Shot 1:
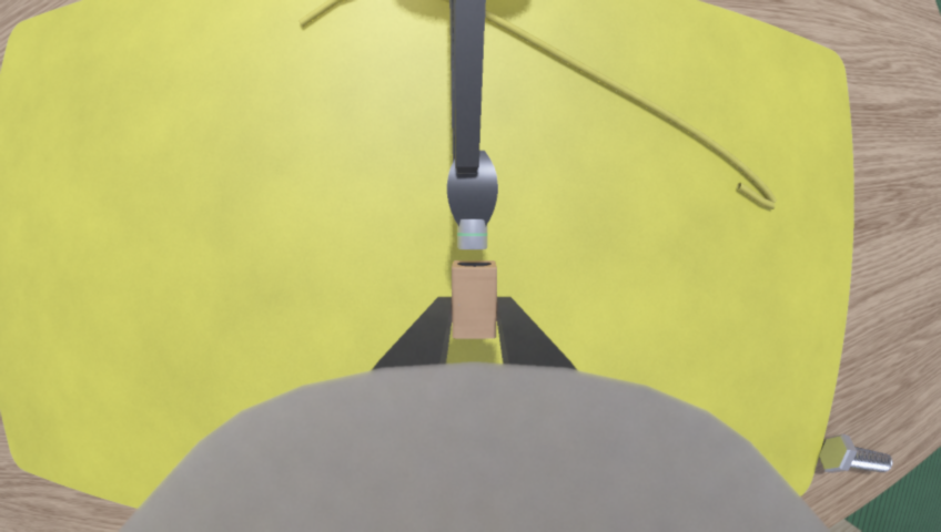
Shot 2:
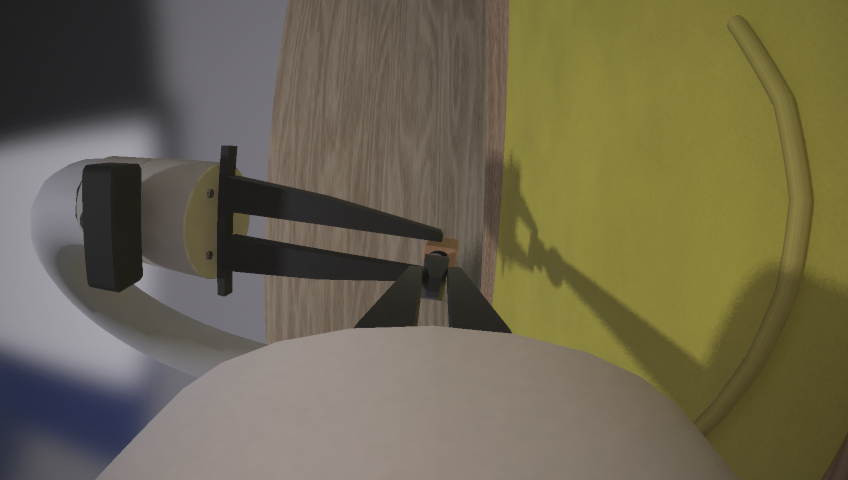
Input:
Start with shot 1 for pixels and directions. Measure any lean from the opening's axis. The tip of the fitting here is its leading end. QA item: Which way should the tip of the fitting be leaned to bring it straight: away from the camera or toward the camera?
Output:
The tip should be leaned 5.2° away from the camera.

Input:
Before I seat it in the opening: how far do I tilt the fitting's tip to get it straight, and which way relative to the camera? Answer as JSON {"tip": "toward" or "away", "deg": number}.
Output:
{"tip": "away", "deg": 5.2}

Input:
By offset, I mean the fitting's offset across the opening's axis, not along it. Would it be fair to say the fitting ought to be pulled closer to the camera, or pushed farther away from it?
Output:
pushed

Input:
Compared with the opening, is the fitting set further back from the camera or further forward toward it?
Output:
Further forward

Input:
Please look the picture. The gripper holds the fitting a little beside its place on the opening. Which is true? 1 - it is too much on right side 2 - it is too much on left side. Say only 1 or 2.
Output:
2

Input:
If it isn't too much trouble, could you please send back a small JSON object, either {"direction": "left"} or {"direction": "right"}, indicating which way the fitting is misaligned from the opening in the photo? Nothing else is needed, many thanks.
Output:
{"direction": "left"}
